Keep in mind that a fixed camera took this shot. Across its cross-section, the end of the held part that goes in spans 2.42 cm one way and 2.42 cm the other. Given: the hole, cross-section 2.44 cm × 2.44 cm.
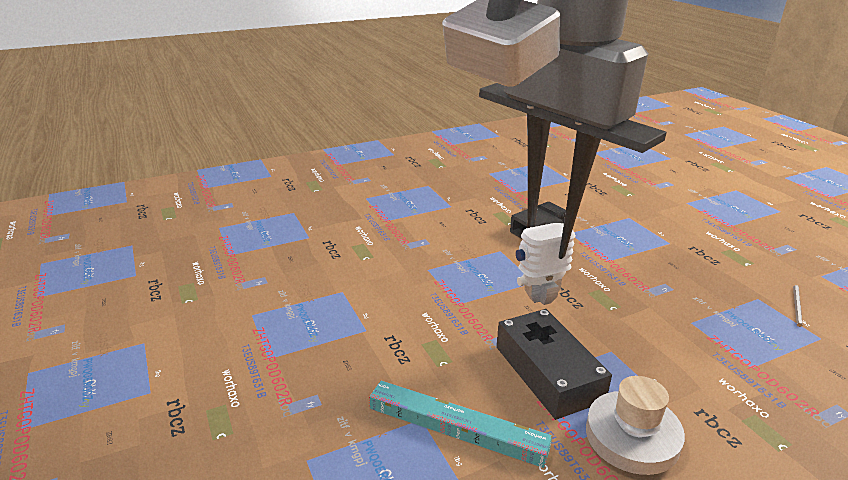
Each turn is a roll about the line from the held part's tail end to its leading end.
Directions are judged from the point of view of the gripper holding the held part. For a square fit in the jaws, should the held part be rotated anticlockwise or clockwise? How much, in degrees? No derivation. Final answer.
Anticlockwise, 22.3 degrees
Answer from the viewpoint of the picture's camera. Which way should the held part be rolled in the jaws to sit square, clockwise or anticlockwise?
Anticlockwise
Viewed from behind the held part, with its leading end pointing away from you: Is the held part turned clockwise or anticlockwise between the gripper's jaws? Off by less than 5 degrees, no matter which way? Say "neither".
Clockwise
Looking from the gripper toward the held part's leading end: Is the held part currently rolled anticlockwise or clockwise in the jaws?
Clockwise
